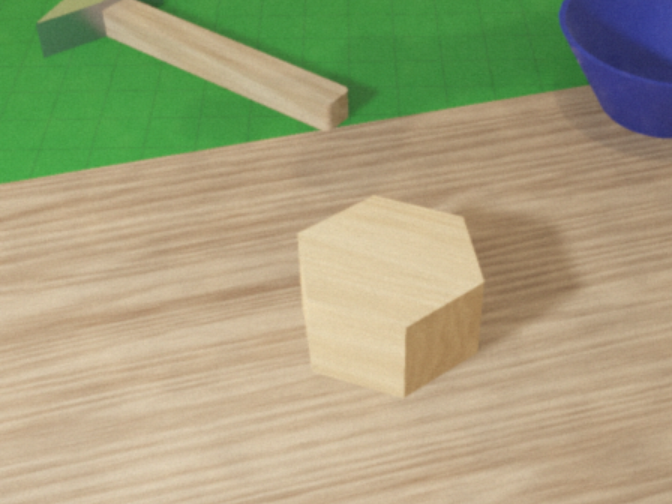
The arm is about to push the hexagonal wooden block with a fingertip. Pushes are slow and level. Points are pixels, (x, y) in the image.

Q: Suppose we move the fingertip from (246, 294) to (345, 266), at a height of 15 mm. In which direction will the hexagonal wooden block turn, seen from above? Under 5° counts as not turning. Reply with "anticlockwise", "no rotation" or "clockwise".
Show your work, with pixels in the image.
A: In the image, it goes mostly right.
The center of mass is at (388, 293). Projected to the push's height, it's at (388, 304).
The push's line passes above the center of mass.
Pushing right, above the center of mass, turns it clockwise.
Answer: clockwise
